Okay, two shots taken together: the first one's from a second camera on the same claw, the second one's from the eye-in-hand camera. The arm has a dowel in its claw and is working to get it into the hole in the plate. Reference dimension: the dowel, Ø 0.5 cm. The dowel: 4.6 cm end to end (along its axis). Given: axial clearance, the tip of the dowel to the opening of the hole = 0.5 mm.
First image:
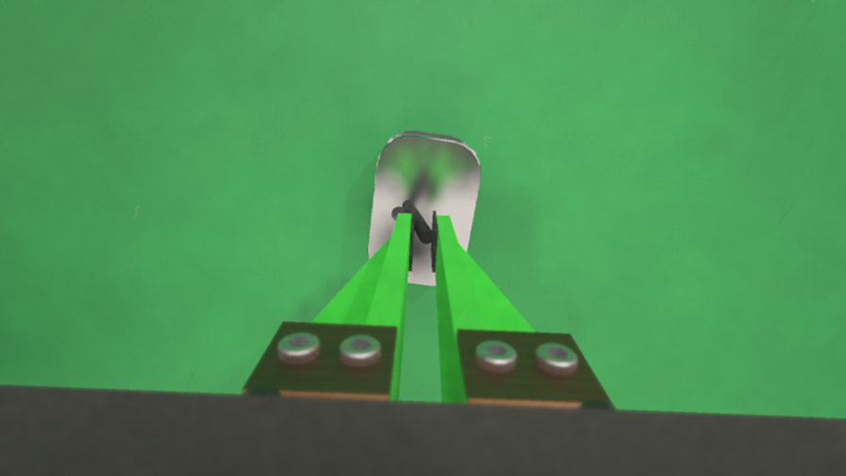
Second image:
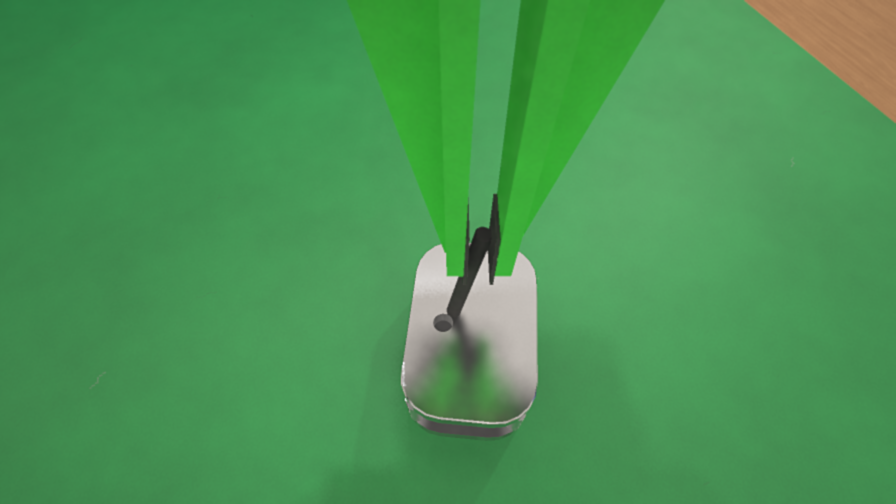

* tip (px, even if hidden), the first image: [407, 205]
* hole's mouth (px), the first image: [399, 214]
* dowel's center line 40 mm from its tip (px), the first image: [423, 232]
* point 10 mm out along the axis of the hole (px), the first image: [397, 220]
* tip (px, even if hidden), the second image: [453, 311]
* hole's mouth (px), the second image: [443, 322]
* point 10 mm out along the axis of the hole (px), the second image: [442, 310]
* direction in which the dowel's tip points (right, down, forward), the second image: [-0.17, 0.55, 0.82]
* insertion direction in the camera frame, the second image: [0.00, 0.54, 0.84]
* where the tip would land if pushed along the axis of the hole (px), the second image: [453, 311]
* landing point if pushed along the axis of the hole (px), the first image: [407, 205]
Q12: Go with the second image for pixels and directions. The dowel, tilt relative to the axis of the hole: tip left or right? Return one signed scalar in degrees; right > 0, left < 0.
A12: -10
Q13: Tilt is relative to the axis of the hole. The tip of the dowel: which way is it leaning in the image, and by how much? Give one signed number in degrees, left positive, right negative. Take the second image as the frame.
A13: 10°
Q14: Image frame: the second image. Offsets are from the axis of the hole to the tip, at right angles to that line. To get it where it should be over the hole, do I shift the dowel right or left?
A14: left
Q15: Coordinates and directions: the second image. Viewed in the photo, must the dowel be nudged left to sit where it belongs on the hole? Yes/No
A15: Yes
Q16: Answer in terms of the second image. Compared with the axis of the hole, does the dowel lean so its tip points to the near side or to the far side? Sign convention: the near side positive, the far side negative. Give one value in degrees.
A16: +1
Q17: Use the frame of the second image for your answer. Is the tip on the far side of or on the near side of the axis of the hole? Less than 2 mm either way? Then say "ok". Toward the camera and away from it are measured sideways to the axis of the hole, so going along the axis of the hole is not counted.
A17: far side
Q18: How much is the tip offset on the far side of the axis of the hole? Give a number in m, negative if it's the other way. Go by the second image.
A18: +0.004
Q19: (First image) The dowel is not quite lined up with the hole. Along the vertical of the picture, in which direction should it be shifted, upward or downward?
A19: Downward
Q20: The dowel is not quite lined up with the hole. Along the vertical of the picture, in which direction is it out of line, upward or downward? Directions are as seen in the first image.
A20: Upward
